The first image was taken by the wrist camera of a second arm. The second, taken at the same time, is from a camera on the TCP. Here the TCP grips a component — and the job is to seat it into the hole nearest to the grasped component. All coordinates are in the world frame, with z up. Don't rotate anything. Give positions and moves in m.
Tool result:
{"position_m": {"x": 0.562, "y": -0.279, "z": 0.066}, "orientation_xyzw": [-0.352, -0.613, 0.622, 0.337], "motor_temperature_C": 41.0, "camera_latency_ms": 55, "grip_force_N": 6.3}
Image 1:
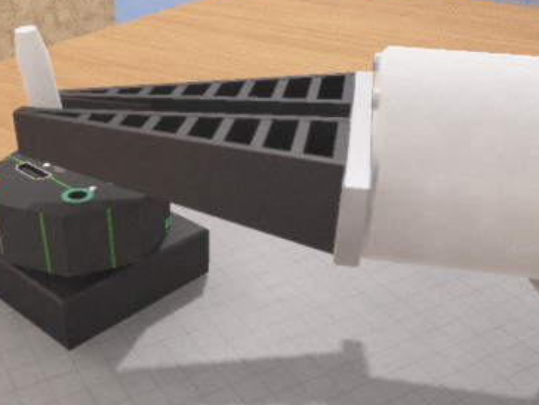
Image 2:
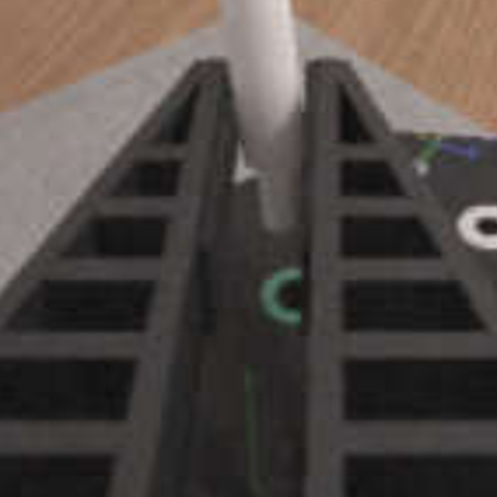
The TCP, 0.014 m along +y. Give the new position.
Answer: {"x": 0.562, "y": -0.265, "z": 0.066}

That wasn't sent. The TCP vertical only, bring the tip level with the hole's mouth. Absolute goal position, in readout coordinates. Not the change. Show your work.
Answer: Now at {"x": 0.562, "y": -0.279, "z": 0.066}
Move by {"x": 0.000, "y": 0.000, "z": -0.009}
x: 0.562 + 0.000 = 0.562
y: -0.279 + 0.000 = -0.279
z: 0.066 - 0.009 = 0.057
Answer: {"x": 0.562, "y": -0.279, "z": 0.057}
